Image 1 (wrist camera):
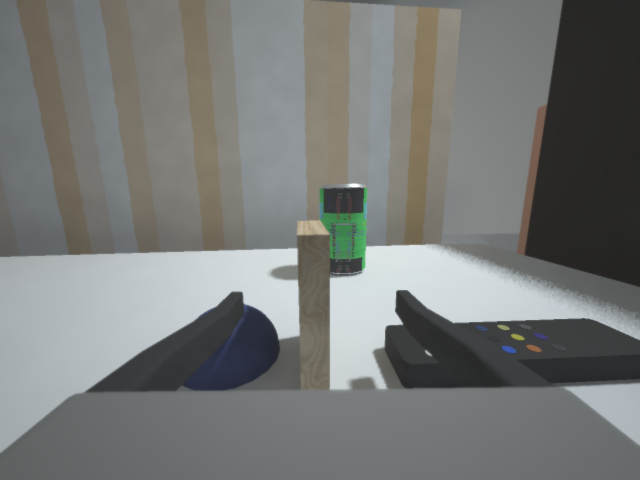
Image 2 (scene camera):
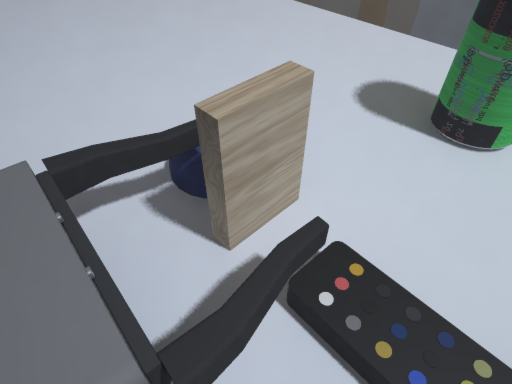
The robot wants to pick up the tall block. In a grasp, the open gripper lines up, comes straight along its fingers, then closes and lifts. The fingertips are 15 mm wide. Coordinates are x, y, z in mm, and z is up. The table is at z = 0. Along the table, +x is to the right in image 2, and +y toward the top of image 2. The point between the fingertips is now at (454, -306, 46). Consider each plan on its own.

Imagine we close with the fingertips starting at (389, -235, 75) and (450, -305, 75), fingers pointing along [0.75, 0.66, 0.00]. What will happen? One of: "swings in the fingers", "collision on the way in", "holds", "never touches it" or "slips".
collision on the way in

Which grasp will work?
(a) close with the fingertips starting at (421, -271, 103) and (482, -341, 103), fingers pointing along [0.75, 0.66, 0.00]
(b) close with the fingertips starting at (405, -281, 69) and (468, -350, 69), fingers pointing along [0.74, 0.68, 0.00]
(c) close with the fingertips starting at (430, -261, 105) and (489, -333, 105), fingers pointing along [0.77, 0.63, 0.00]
(b)
